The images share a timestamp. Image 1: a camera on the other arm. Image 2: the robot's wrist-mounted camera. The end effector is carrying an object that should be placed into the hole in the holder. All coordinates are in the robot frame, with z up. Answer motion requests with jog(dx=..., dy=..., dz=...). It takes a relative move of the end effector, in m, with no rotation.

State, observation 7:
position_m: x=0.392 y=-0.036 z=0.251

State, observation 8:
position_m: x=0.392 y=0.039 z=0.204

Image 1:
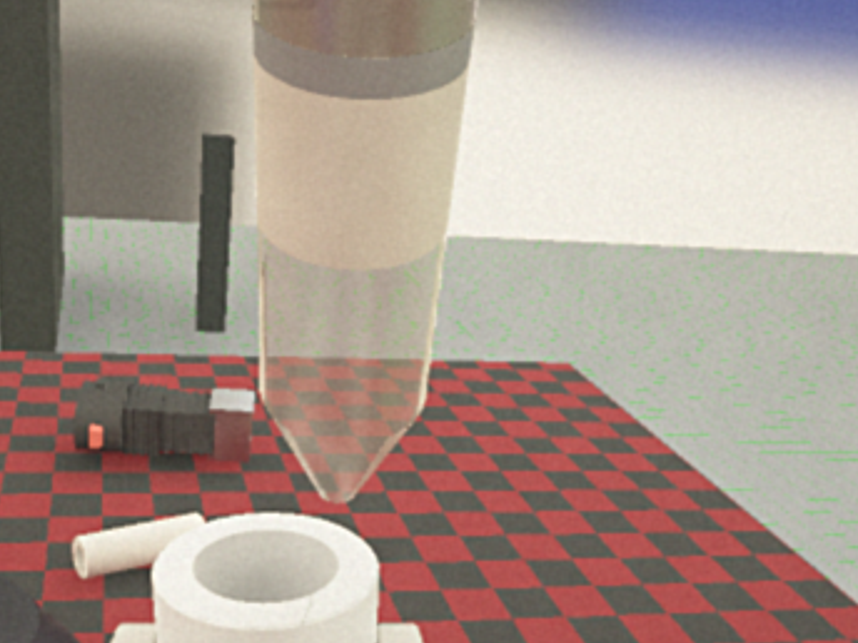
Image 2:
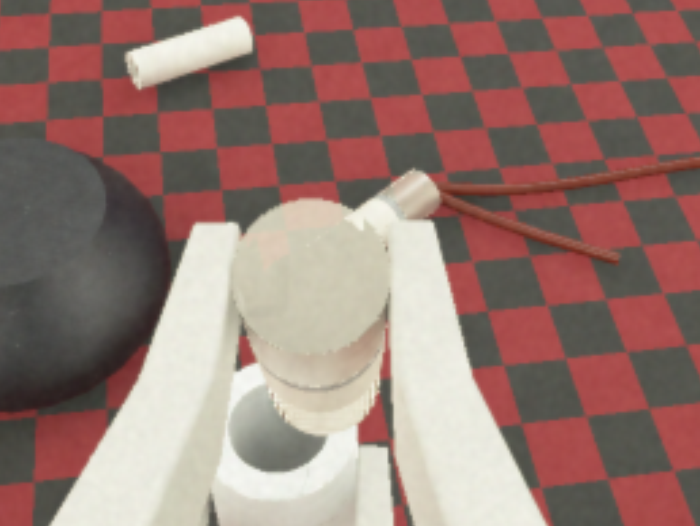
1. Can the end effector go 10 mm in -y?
jog(dx=0.000, dy=-0.010, dz=0.000)
